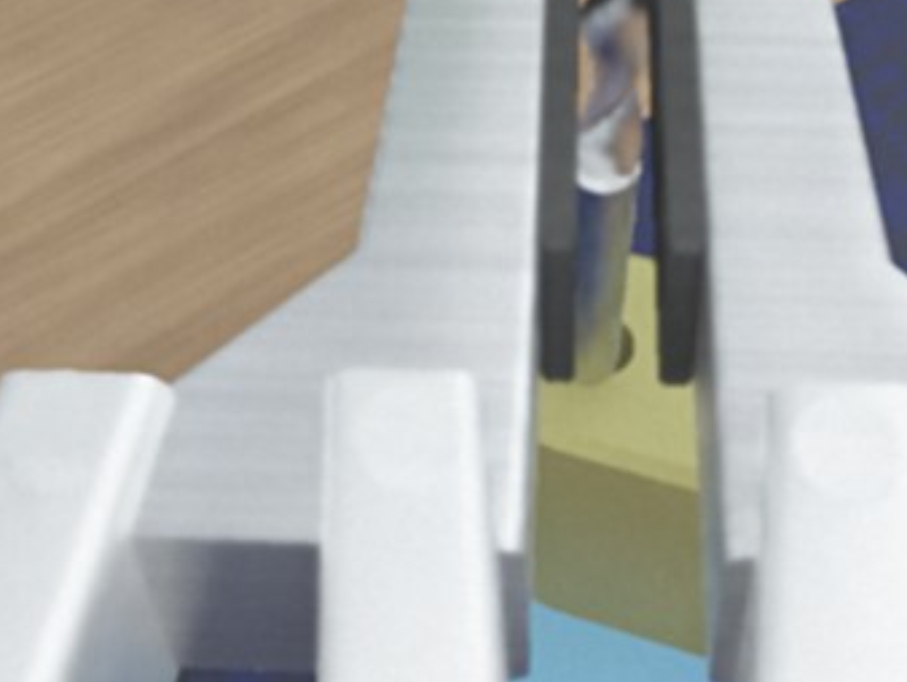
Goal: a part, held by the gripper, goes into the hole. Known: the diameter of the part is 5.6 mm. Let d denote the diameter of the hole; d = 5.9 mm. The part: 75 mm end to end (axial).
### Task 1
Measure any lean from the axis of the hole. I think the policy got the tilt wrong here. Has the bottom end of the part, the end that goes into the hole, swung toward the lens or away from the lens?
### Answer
away

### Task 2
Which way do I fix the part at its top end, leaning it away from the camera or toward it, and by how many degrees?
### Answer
Away from the camera, 5°

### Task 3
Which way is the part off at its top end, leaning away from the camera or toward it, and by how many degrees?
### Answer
Toward the camera, 5°

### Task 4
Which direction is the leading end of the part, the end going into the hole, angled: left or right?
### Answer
left

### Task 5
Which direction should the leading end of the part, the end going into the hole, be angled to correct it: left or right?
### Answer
right

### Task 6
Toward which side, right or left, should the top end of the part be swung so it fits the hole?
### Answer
left

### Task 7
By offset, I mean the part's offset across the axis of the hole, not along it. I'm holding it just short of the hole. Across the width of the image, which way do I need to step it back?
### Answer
To the right.

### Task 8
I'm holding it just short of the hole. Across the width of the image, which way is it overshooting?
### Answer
To the left.

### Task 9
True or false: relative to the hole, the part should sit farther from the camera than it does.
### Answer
True

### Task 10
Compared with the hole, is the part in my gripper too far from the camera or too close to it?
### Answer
It's too close to the camera.

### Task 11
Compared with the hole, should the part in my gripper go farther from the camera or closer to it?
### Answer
It should go farther from the camera.
